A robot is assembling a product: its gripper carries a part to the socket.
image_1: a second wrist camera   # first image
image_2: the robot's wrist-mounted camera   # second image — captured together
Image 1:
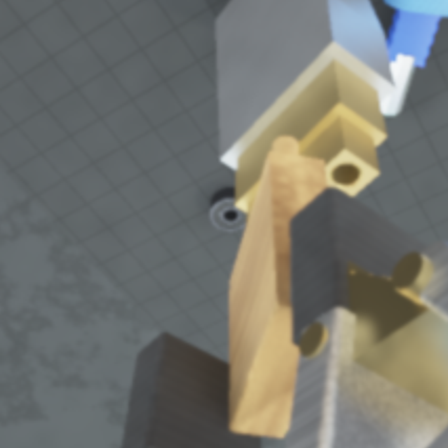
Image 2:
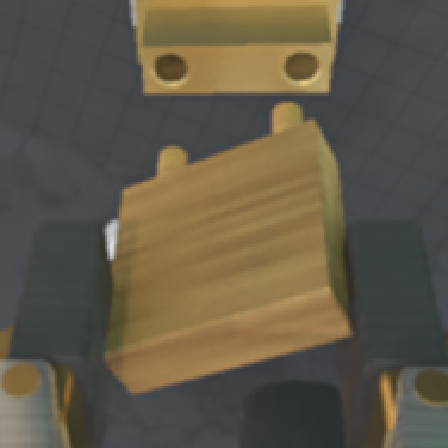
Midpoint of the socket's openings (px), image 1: (309, 207)
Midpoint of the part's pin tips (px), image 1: (271, 188)
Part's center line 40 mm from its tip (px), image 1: (279, 346)
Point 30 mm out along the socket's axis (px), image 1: (317, 317)
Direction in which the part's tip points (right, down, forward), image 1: [0.03, -0.70, 0.71]
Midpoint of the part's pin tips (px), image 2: (228, 134)
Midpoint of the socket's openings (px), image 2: (235, 69)
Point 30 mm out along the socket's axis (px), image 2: (235, 191)
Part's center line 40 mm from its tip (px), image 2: (223, 311)
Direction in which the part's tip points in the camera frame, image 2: [0.09, -0.67, 0.73]
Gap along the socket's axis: 3.2 mm
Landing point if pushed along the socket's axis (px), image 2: (228, 123)
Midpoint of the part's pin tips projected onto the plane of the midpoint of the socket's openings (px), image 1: (271, 178)
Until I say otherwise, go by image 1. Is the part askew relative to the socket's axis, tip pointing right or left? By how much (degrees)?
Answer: Left, 1.3°
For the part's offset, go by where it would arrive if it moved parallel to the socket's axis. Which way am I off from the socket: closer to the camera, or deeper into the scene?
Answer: Closer to the camera.
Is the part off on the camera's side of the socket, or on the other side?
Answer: the camera's side
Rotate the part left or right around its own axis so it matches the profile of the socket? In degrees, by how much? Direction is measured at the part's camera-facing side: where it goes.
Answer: Right, 25.7°
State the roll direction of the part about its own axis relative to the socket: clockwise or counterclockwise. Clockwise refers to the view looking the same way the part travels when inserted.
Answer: Counterclockwise
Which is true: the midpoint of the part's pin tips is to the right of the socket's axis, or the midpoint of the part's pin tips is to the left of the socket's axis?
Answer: Left
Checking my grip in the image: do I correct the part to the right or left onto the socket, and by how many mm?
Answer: Right, 7.6 mm
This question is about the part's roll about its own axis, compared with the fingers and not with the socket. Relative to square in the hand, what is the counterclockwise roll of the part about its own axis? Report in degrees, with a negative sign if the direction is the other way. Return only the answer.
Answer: 25.7
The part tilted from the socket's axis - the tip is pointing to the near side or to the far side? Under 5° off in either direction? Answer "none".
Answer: none
